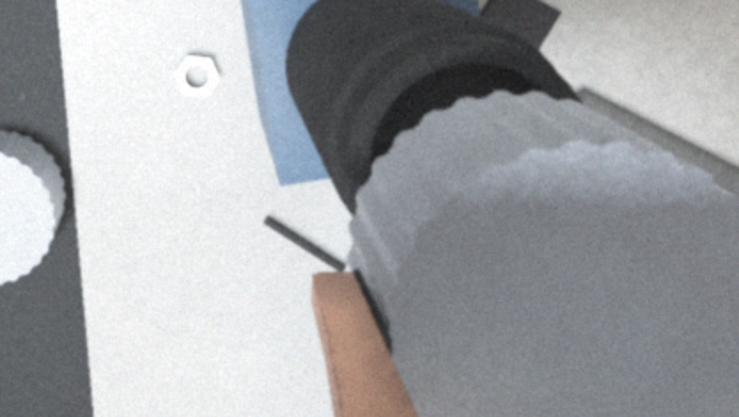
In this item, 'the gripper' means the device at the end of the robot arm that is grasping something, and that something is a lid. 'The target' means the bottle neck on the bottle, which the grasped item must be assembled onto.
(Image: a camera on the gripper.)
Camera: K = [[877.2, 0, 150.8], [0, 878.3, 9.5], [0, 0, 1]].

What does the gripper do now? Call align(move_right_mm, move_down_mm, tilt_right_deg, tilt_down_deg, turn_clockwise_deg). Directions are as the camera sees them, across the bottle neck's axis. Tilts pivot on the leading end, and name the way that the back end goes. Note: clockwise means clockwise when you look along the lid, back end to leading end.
align(1.6, -6.9, 0, 0, 0)

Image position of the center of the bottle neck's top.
(471, 162)

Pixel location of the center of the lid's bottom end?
(507, 247)

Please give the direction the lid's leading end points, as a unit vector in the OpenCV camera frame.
[0.04, -0.14, 0.99]

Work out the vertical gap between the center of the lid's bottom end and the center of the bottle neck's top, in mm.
26.4

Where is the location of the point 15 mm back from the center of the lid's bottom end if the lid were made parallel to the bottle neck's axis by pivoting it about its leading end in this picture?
(541, 285)

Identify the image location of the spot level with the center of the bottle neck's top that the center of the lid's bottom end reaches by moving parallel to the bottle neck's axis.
(461, 194)

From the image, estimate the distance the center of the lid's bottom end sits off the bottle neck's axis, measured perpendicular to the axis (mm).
7.1
